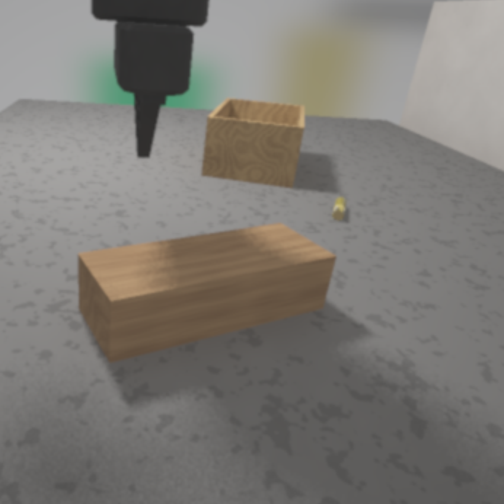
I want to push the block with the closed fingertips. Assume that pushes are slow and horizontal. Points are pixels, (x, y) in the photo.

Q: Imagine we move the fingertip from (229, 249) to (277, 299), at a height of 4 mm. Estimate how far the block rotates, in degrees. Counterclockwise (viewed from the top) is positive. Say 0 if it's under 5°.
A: -41
